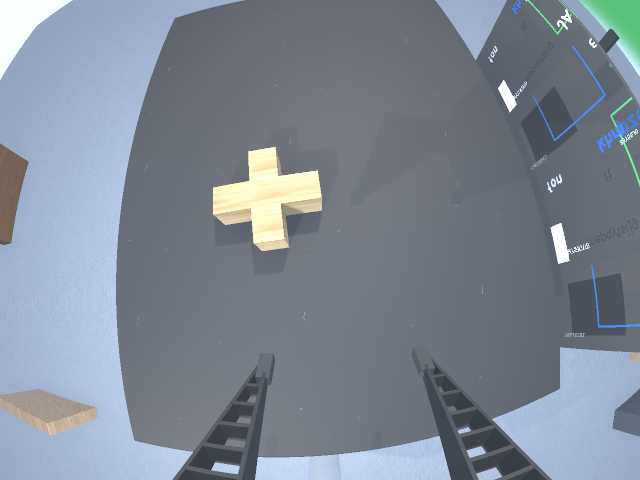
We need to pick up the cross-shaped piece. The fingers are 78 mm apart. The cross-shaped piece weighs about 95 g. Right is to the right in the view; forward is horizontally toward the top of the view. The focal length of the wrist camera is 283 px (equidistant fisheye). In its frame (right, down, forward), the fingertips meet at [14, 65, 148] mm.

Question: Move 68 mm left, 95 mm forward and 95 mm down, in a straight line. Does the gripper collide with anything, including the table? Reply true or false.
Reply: false

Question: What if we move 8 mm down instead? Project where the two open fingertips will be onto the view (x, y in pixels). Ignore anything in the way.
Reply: [277, 354] and [408, 349]

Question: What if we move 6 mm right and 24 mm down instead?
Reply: [290, 351] and [410, 345]
